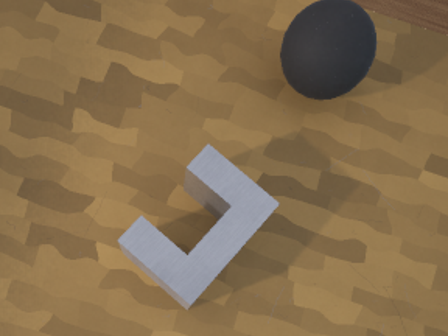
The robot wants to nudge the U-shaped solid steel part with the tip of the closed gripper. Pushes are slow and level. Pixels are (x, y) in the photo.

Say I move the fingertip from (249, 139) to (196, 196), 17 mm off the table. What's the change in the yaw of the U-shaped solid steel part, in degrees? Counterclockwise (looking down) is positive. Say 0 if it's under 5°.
23
